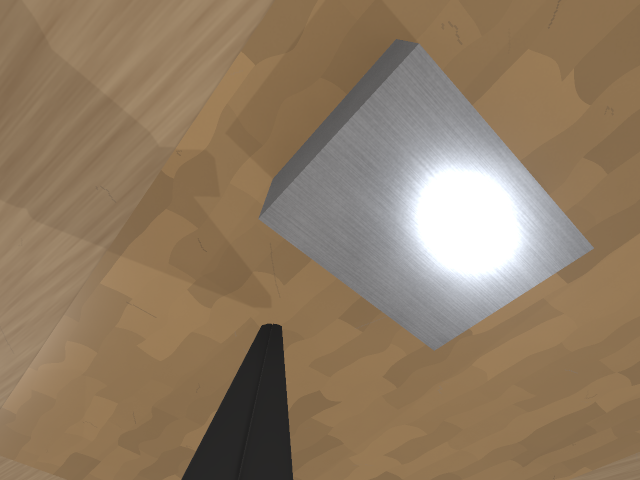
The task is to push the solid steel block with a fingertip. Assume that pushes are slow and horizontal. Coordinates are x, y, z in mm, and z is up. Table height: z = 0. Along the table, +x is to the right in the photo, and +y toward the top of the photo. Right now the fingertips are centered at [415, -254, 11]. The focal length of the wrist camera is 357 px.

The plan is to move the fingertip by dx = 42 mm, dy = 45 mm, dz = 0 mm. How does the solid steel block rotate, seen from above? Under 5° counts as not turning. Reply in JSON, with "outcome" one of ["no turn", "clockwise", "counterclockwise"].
{"outcome": "no turn"}
